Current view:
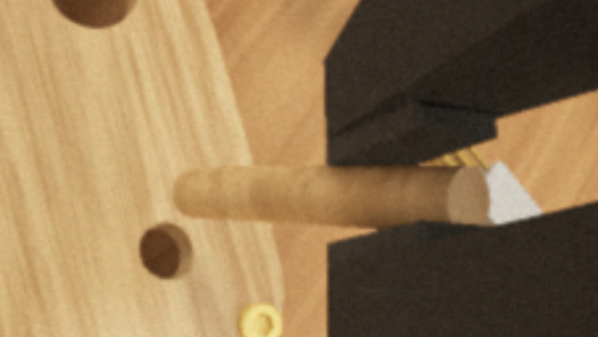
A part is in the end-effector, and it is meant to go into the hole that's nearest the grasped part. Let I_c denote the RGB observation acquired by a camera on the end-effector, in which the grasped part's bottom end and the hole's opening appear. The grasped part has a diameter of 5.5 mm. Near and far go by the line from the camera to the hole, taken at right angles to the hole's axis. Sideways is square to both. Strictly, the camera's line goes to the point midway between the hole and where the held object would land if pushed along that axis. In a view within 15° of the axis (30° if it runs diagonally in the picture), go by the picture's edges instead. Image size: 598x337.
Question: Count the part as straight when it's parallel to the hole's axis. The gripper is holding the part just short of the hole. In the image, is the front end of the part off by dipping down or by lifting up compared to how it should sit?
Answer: up

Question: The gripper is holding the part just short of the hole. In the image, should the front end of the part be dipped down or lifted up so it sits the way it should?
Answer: down

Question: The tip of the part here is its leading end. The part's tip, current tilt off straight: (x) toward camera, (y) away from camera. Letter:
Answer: x

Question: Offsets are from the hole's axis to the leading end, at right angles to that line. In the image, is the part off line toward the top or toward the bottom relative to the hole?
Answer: Toward the top

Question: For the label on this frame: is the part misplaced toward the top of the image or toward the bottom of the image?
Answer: Top

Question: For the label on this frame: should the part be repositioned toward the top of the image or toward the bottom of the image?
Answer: Bottom
